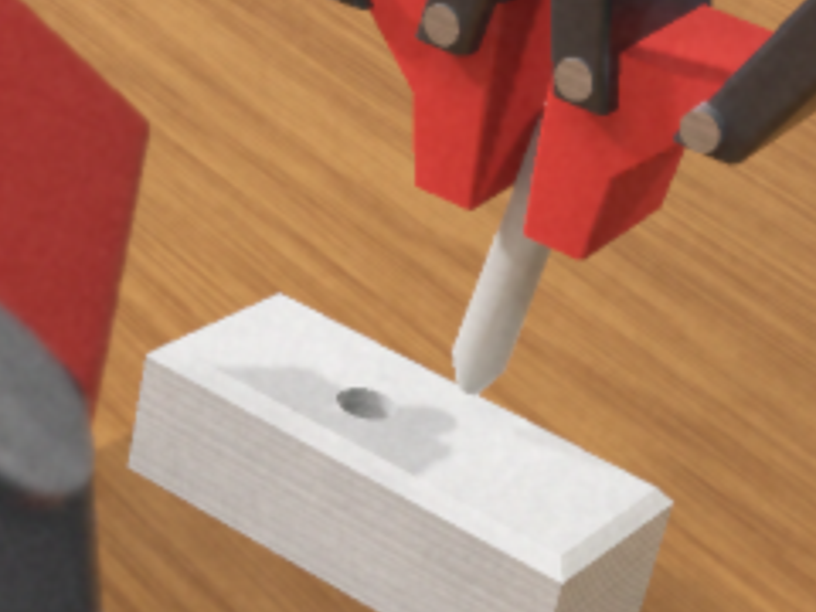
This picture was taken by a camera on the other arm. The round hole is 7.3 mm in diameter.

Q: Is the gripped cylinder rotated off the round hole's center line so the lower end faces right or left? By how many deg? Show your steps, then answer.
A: Lower end at (467, 390)
10 mm back along its center line: (496, 314)
If it were straight, that would be at (486, 316)
The difference has a component of 9.9 px right
At about 8.6 px/mm, that's 9.9 / 8.6 = 1.2 mm
Its tail end leans asin(1.2 / 10) = 7° that way, so its lower end points left
Answer: 7° left
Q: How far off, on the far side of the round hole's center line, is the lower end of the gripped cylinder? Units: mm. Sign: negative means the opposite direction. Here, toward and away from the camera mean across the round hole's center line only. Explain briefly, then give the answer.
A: Lower end at (467, 390), round hole at (366, 403)
Gap along the axis ≈ 3.7 mm
Pushed straight in, it lands at (461, 417)
Its miss has a component of 8.6 px farther from the camera
Scale that way ≈ 4.12 px/mm
Offset = 8.6 / 4.12 = 2.1 mm
Answer: 2.1
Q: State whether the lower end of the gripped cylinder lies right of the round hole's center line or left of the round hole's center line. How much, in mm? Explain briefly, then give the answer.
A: Lower end at (467, 390), round hole at (366, 403)
Gap along the axis ≈ 3.7 mm
Pushed straight in, it lands at (461, 417)
Its miss has a component of 95.3 px right
Scale that way ≈ 8.42 px/mm
Offset = 95.3 / 8.42 = 11.3 mm
Answer: 11.3 mm right
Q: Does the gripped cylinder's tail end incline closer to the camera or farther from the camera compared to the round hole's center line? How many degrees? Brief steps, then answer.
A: Lower end at (467, 390)
10 mm back along its center line: (496, 314)
If it were straight, that would be at (486, 316)
The difference has a component of 5.5 px farther from the camera
At about 3.85 px/mm, that's 5.5 / 3.85 = 1.4 mm
Its tail end leans asin(1.4 / 10) = 8° that way, so its lower end points closer to the camera
Answer: 8° farther
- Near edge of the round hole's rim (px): (362, 418)
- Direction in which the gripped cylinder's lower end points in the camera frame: [-0.32, 0.87, 0.37]
